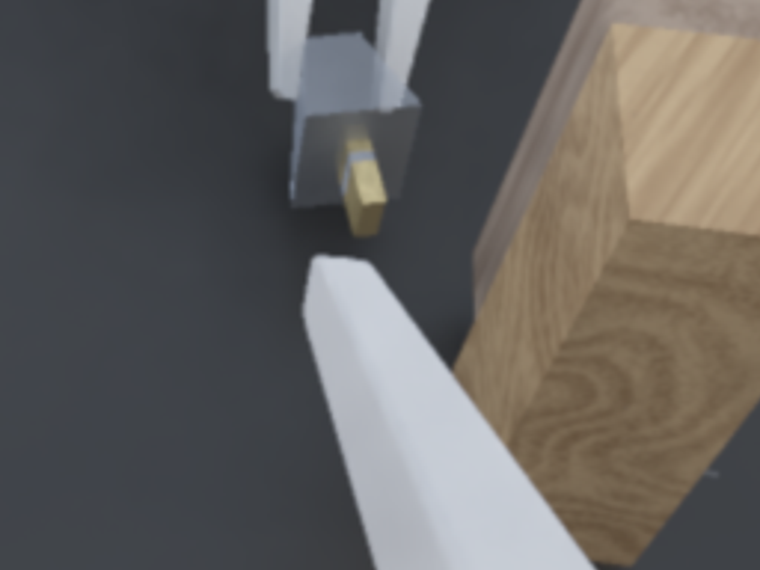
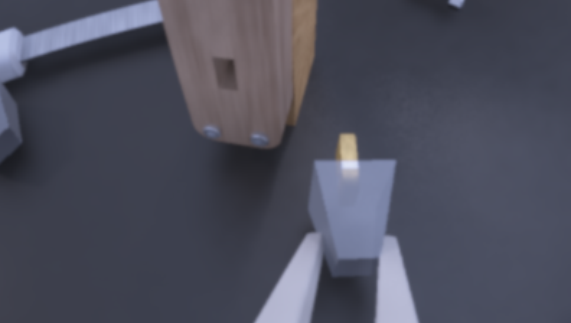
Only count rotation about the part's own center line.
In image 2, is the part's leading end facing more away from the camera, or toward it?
away
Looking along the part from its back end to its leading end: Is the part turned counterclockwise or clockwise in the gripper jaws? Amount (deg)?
10 degrees clockwise
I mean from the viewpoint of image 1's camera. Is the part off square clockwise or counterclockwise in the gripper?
counterclockwise
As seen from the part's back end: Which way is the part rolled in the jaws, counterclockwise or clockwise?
clockwise
